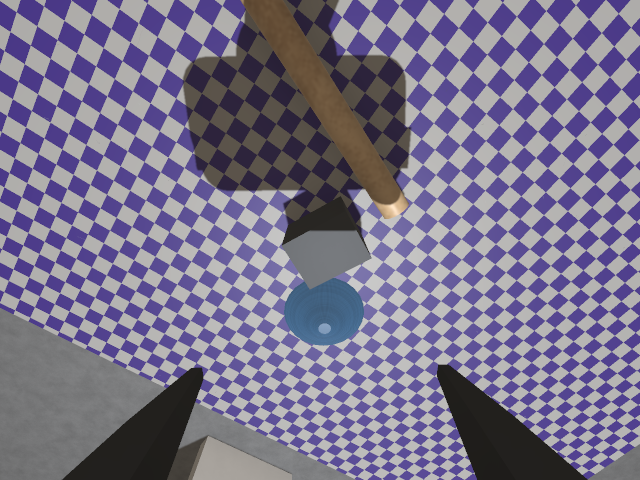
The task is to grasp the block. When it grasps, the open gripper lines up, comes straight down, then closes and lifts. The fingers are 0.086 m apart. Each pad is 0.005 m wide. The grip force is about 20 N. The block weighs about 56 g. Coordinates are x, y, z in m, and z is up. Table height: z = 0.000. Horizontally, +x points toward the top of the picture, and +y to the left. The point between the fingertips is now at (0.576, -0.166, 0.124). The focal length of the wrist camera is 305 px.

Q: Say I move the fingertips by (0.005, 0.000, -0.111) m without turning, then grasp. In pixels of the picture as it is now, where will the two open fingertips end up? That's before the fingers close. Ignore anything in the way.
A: (258, 248) and (380, 246)

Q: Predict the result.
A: It's held firmly, and lifts cleanly.

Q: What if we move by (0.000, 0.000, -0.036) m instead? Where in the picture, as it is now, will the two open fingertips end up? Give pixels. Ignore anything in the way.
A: (229, 316) and (409, 313)

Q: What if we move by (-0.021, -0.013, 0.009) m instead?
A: (237, 437) and (474, 434)

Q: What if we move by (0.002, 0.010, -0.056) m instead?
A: (220, 291) and (380, 289)

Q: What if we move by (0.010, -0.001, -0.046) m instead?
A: (234, 287) and (407, 285)
